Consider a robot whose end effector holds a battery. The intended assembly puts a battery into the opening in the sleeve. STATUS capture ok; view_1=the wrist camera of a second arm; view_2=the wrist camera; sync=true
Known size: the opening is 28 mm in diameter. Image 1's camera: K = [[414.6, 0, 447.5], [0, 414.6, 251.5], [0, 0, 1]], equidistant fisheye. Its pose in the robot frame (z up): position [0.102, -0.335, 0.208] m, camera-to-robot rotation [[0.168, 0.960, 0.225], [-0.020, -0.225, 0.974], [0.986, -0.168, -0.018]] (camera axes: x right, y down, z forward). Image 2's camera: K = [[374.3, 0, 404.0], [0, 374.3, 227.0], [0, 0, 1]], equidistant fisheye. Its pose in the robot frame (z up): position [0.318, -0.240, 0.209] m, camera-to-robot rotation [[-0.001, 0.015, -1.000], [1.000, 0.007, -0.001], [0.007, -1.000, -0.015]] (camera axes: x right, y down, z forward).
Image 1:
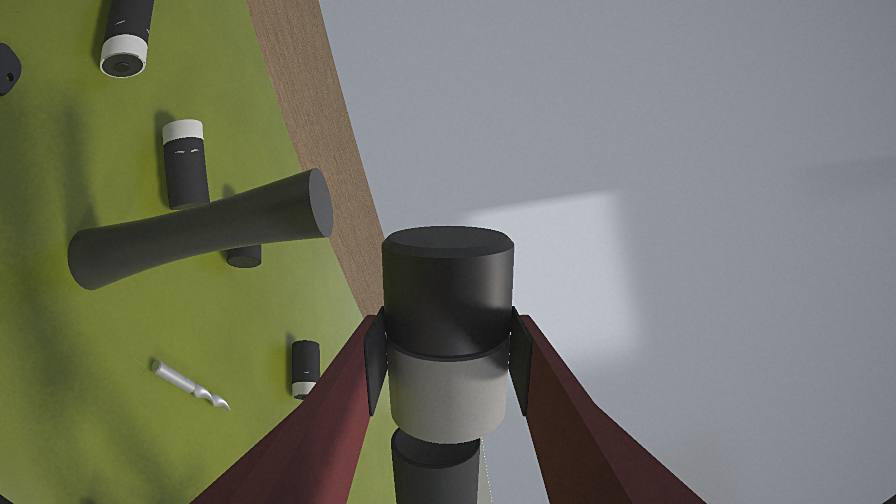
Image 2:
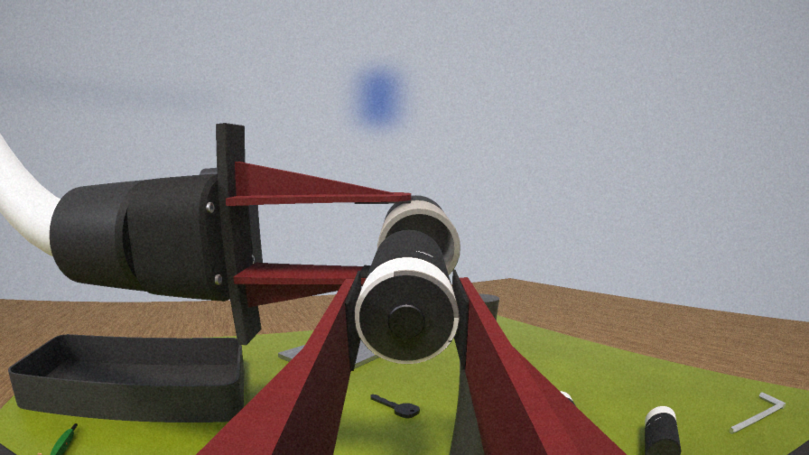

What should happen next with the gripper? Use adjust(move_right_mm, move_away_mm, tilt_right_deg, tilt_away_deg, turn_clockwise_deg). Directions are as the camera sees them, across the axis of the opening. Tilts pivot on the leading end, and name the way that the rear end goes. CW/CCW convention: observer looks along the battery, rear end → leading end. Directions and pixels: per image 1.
adjust(3.7, 4.0, 0, 1, 0)
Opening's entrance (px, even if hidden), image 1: (448, 409)
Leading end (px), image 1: (435, 439)
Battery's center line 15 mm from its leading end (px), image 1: (436, 476)
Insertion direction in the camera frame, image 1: [0.00, -0.97, -0.22]
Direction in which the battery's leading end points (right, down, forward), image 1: [0.00, -0.98, -0.20]
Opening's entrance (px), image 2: (419, 249)
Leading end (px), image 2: (409, 263)
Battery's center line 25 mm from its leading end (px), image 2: (408, 286)
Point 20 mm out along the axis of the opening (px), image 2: (421, 263)
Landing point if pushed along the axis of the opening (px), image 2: (408, 258)
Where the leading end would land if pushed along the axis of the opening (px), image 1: (435, 417)
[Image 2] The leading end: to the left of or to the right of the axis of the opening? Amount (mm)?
Left, 4 mm
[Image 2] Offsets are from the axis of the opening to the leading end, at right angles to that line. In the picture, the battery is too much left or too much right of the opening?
Too much left
